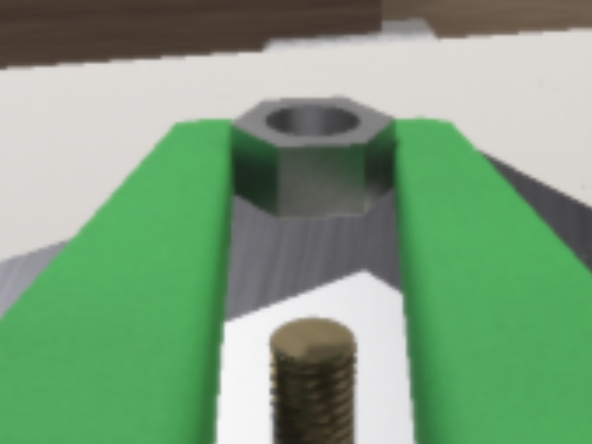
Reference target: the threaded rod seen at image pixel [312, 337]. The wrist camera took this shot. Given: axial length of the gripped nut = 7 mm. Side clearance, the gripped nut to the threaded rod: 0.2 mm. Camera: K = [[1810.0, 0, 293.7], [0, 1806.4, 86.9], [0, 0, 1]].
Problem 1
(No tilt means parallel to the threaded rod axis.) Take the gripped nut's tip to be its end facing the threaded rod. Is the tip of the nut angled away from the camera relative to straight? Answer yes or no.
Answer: no
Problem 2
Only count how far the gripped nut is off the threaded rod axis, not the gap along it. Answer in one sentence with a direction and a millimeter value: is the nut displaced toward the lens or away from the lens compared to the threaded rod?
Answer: It is displaced 6.3 mm away from the lens.
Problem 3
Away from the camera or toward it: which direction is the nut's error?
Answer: Away from the camera.
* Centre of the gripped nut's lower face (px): (312, 192)
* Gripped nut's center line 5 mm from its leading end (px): (312, 139)
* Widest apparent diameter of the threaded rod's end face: 86 px
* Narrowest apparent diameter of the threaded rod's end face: 45 px
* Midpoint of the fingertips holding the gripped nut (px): (313, 135)
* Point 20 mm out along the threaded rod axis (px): (311, 133)
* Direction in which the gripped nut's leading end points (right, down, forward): [0.00, 0.95, 0.31]
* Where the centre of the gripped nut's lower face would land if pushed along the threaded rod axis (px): (313, 302)
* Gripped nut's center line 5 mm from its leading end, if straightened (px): (312, 141)
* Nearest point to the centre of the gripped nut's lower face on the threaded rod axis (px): (312, 224)
